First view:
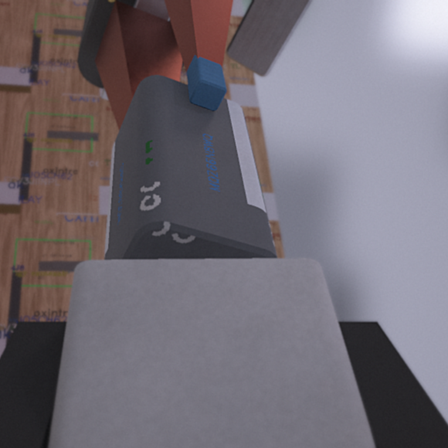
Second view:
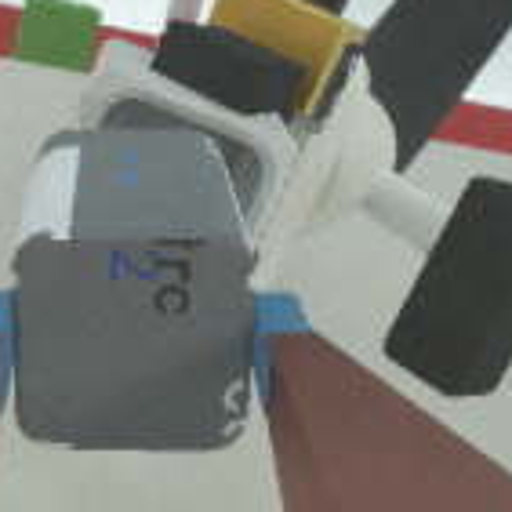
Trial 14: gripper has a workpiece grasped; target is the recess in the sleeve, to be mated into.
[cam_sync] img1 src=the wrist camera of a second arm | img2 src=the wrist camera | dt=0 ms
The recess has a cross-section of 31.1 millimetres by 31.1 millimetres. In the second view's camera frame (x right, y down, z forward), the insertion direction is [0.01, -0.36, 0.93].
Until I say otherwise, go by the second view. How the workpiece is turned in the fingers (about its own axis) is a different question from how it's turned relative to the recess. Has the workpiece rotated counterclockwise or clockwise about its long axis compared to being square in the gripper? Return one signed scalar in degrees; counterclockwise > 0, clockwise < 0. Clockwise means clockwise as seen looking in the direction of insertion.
0.0
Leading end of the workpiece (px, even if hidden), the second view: (129, 216)
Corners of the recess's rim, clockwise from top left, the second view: (114, 89), (275, 157), (204, 309), (49, 247)

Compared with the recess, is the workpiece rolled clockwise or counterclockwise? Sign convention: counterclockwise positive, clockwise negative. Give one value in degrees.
22.2

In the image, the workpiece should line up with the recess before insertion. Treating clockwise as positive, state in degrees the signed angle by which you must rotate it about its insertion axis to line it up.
+22.2°
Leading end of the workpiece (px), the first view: (187, 288)
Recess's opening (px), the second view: (160, 203)

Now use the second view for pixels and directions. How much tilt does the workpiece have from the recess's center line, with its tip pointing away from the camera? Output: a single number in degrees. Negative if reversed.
-1.1

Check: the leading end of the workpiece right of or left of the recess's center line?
Left

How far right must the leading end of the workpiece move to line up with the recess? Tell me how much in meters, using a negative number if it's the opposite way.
0.0055
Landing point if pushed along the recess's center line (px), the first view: (191, 352)
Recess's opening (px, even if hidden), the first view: (194, 333)
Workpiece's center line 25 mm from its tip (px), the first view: (181, 207)
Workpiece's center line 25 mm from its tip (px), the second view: (130, 266)
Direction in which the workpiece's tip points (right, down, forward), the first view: [0.03, 0.70, -0.72]
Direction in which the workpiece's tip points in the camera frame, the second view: [-0.01, -0.38, 0.92]
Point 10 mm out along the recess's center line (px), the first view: (191, 290)
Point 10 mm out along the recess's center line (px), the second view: (161, 218)
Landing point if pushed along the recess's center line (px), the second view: (130, 192)

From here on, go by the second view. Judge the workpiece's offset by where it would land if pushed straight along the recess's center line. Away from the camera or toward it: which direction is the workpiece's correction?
Away from the camera.

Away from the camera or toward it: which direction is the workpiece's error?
Toward the camera.

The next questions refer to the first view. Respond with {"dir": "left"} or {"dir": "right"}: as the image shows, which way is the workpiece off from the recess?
{"dir": "left"}

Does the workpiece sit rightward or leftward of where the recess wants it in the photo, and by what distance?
Leftward, 0.8 mm
